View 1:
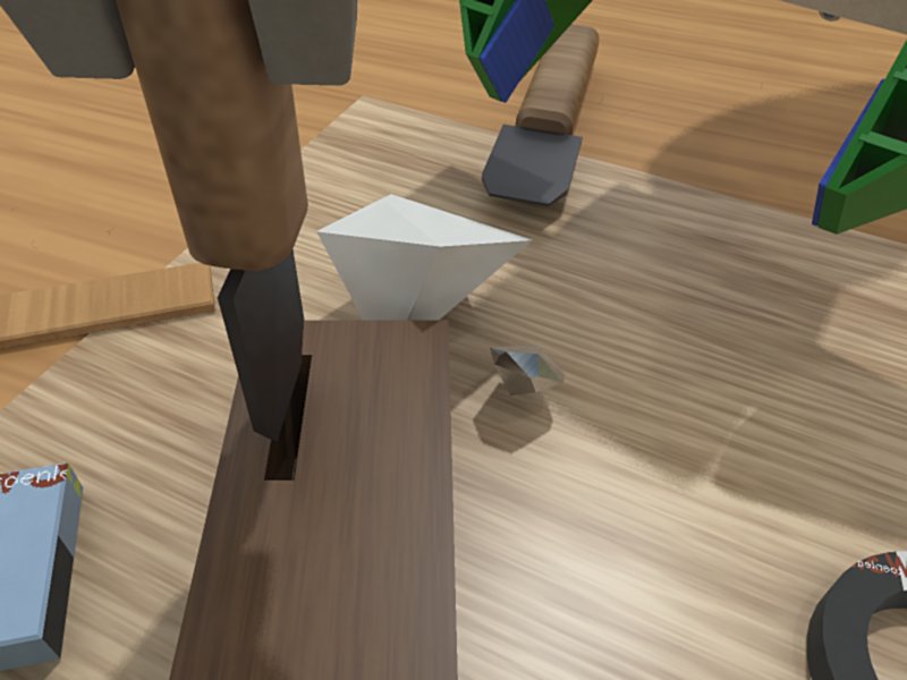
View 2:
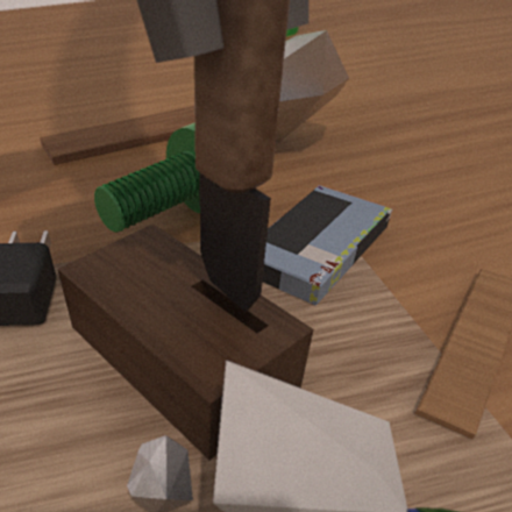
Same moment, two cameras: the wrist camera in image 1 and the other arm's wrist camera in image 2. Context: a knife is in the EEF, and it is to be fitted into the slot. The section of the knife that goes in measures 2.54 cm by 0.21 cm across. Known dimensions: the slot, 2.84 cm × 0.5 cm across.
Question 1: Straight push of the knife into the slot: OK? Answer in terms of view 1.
Not yet. Twist the knife 7° counterclockwise, as seen from its upper end. Then push it straight in.
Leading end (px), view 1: (286, 400)
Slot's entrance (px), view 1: (289, 413)
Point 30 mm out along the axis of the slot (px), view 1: (263, 289)
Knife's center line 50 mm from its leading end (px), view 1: (235, 154)
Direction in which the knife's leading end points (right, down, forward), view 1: [-0.03, 0.69, 0.73]
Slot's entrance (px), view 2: (228, 305)
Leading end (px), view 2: (228, 295)
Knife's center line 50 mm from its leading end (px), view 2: (235, 121)
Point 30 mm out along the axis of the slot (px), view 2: (232, 216)
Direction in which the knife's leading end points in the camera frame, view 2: [0.03, 0.70, 0.71]
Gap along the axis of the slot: 3.7 mm
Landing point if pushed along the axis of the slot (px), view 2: (227, 304)
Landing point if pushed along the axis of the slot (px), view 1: (289, 413)

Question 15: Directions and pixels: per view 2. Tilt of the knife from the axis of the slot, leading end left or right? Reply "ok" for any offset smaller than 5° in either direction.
ok

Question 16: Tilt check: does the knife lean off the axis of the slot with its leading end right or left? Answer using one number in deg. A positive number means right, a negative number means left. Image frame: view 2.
0
